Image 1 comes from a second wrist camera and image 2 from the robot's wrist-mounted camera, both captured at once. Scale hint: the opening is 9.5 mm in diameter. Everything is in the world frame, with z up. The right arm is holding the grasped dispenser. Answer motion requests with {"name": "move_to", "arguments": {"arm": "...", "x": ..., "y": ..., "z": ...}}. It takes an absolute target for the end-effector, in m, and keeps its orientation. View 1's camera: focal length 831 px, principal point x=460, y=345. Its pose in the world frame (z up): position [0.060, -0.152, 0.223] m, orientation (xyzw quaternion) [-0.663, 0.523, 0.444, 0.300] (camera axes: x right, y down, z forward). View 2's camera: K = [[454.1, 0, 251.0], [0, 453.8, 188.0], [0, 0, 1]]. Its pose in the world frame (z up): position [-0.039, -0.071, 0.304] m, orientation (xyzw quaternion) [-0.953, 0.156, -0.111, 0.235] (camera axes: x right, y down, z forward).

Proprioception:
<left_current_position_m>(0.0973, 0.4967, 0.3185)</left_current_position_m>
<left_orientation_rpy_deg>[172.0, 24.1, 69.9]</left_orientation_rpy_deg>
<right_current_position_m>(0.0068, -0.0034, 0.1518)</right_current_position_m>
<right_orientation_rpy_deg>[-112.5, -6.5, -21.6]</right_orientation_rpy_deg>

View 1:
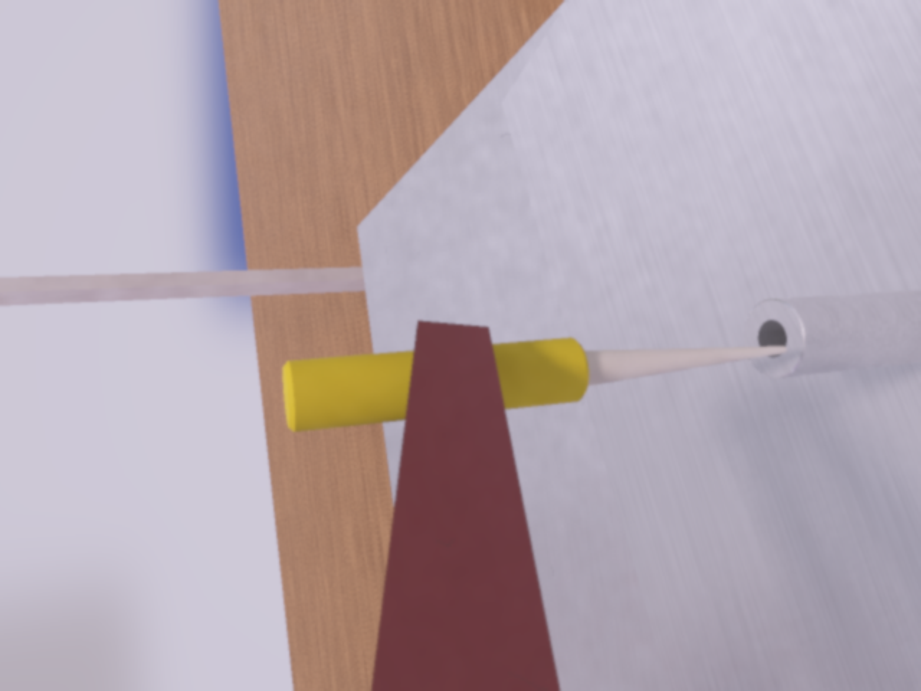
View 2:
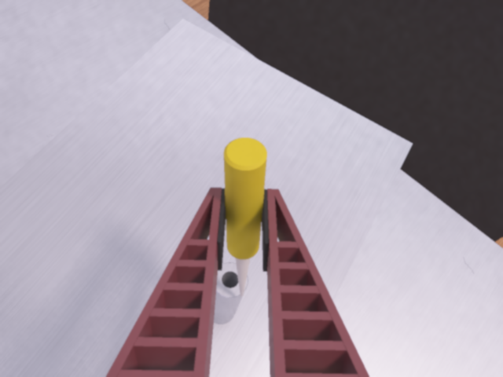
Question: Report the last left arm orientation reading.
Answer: [172.0, 24.1, 69.9]
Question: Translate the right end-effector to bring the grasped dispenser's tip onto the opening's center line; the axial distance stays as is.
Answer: {"name": "move_to", "arguments": {"arm": "right", "x": 0.0056, "y": 0.0086, "z": 0.1518}}
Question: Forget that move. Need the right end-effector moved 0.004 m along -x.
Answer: {"name": "move_to", "arguments": {"arm": "right", "x": 0.0028, "y": -0.0034, "z": 0.1518}}
